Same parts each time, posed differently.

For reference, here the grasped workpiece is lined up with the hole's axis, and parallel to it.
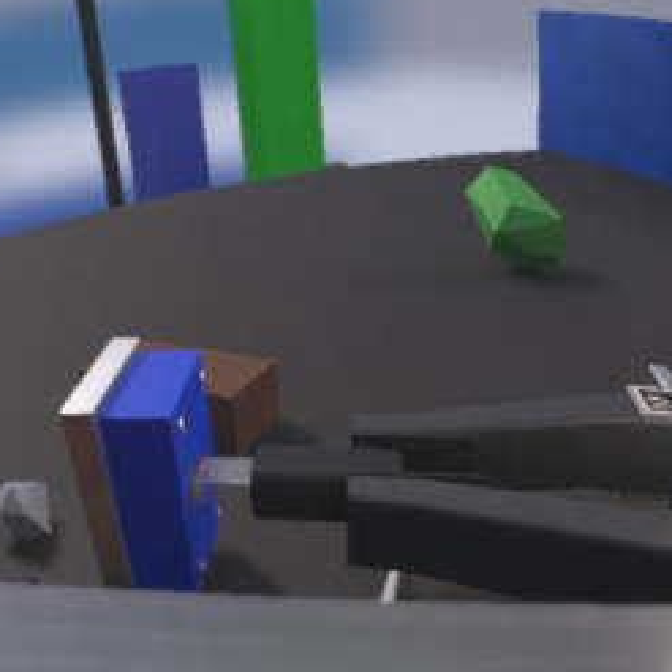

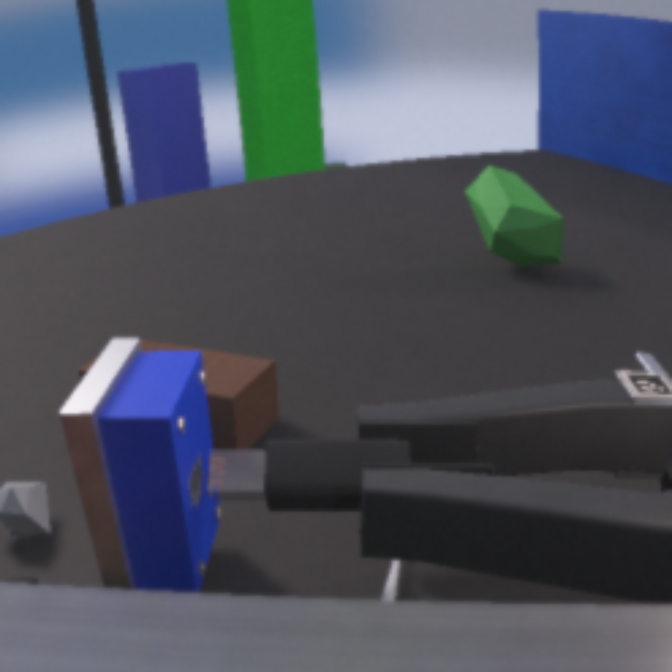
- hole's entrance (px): (196, 480)
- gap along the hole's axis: 3.1 mm

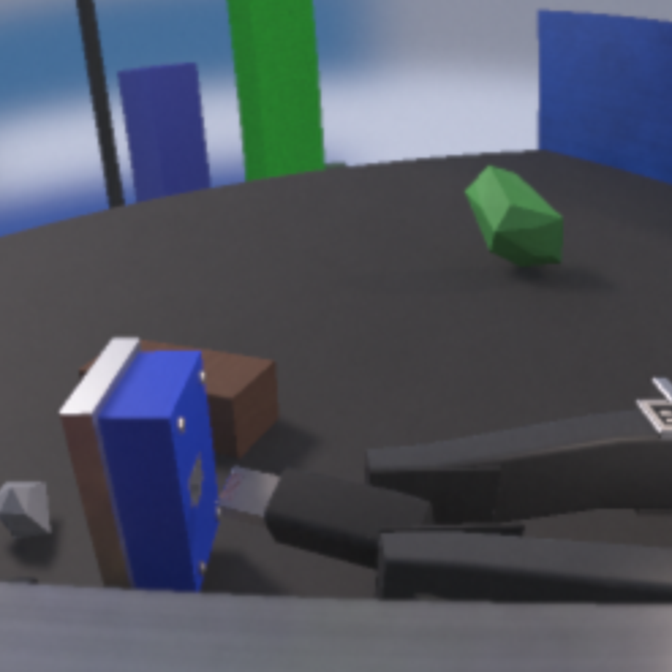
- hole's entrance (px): (196, 480)
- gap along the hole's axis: 9.0 mm

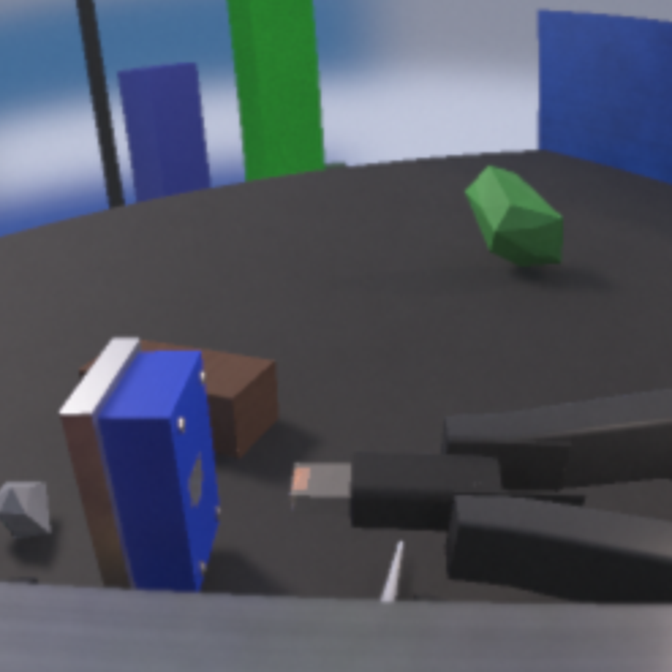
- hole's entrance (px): (196, 480)
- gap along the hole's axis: 25.5 mm

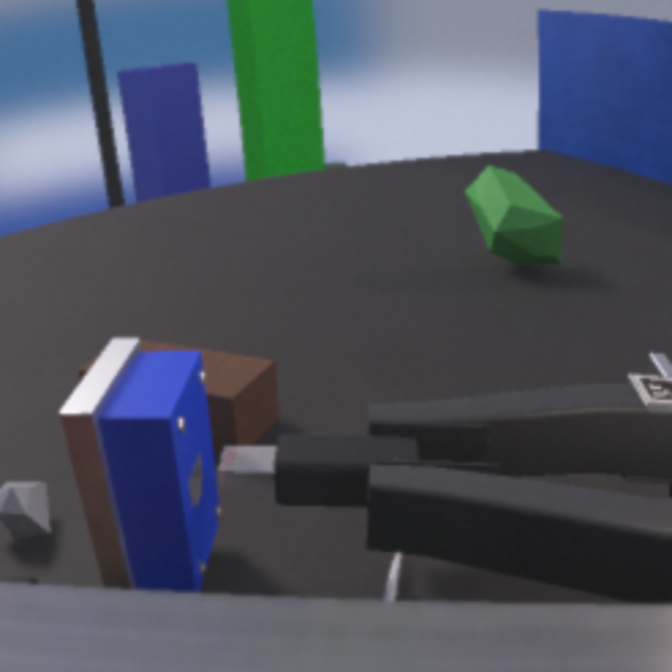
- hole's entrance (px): (196, 480)
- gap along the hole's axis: 5.3 mm

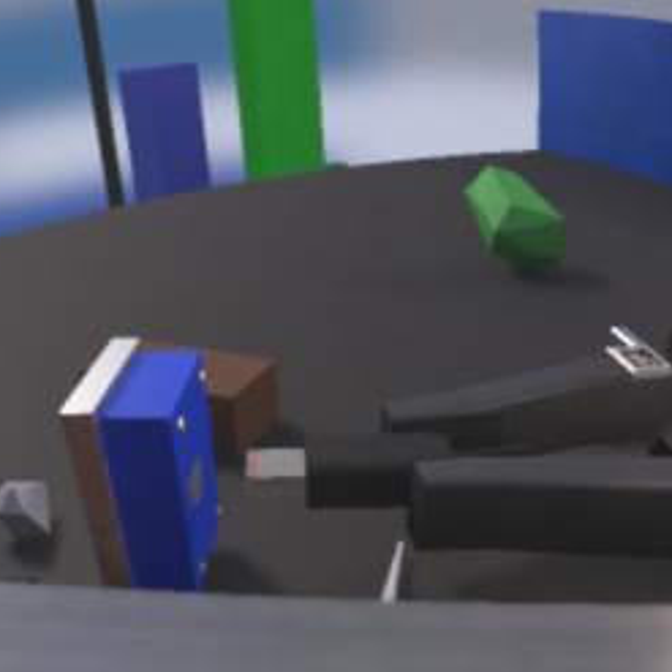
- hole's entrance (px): (196, 480)
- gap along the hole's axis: 13.5 mm

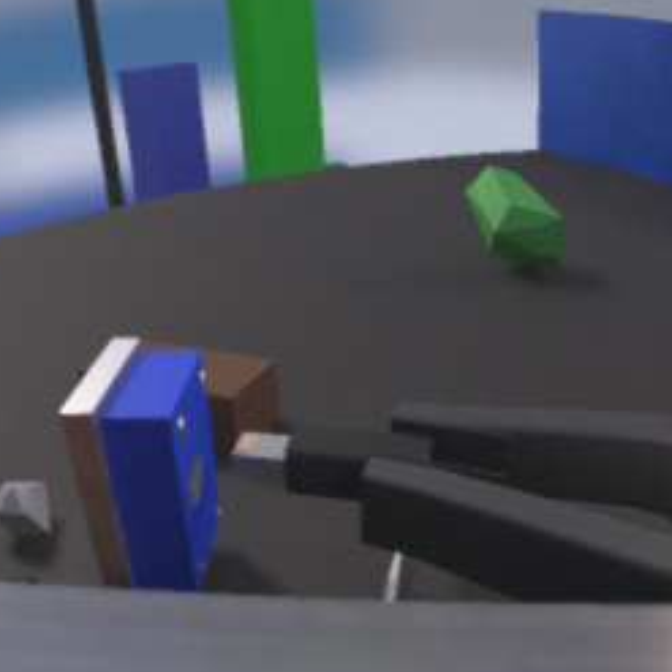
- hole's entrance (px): (196, 480)
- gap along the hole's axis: 9.0 mm

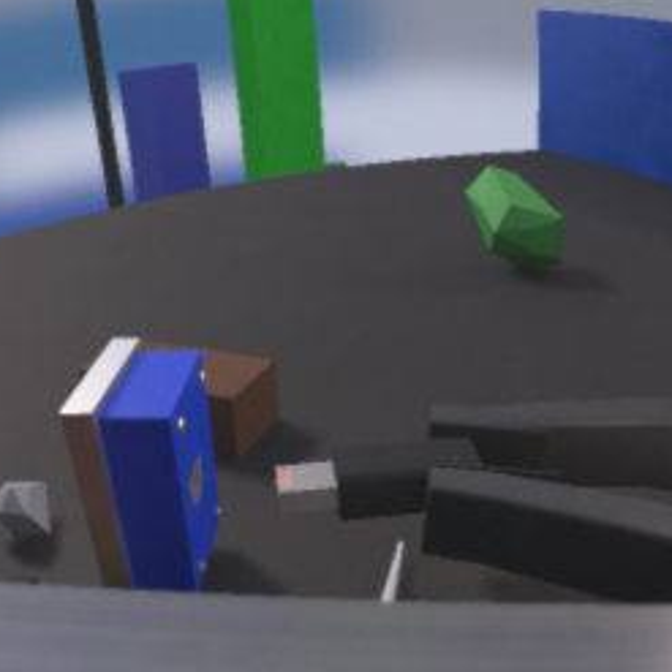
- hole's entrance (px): (196, 480)
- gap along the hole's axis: 21.4 mm
